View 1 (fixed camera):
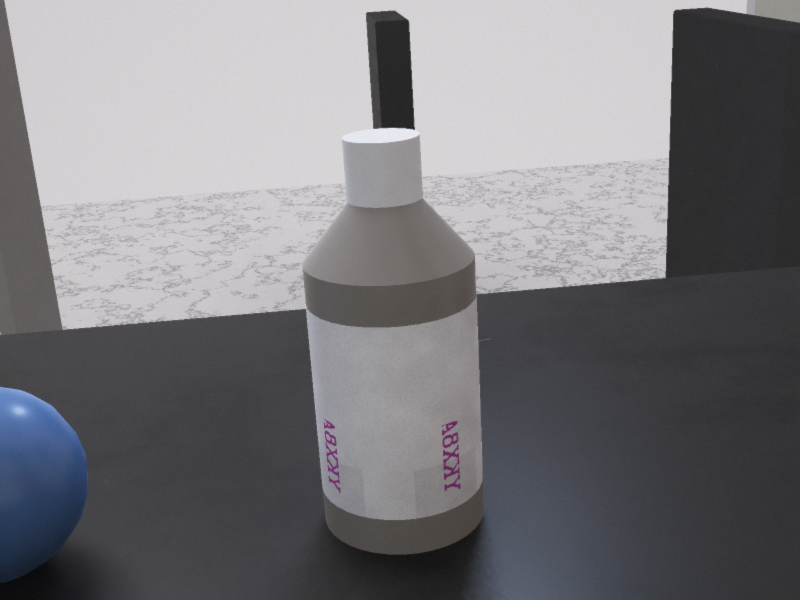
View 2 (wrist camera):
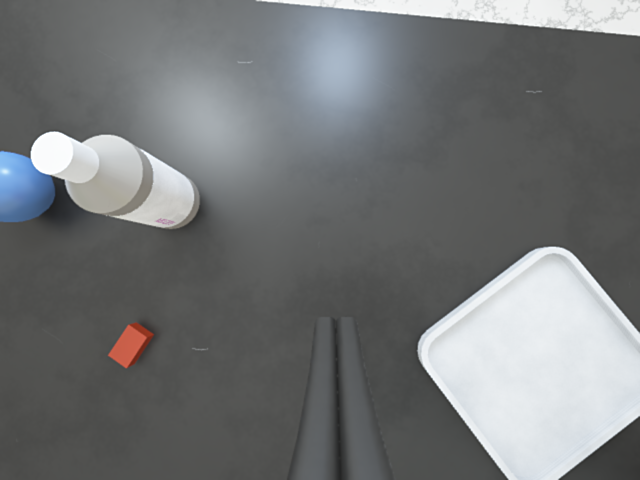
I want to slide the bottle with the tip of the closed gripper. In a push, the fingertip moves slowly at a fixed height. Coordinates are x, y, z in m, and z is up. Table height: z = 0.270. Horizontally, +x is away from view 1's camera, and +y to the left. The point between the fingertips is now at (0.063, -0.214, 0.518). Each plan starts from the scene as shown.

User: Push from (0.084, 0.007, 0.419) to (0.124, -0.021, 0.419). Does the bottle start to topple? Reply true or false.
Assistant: true

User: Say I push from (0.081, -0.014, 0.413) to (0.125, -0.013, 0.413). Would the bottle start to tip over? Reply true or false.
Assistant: true

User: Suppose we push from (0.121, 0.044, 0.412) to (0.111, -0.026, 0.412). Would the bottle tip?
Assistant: Yes

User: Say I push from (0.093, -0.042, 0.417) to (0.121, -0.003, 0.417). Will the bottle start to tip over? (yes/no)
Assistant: yes
